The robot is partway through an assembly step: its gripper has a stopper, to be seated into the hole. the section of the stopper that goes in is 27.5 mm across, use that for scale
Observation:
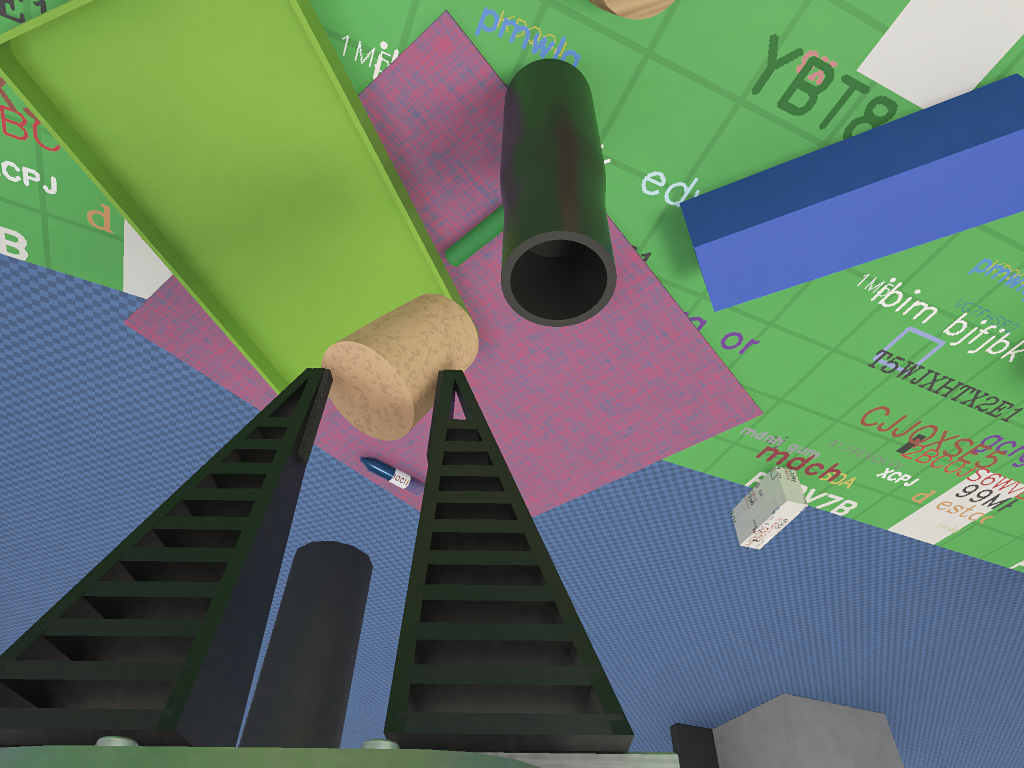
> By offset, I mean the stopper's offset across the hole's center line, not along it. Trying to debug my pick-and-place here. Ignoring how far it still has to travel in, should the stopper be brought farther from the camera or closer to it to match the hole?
Closer
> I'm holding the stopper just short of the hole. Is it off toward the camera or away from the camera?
It's off away from the camera.
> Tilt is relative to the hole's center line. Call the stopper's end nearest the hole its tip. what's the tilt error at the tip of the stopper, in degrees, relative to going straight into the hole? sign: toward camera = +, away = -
-8°
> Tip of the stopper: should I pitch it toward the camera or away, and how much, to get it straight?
Toward, 8°
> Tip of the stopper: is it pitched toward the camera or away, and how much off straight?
Away, 8°
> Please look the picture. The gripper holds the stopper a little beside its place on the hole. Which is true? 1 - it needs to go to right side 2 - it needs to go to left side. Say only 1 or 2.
1
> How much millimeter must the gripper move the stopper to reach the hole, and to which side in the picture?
33.3 mm to the right
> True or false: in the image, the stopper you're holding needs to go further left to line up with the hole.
False
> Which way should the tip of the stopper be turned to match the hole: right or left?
Left
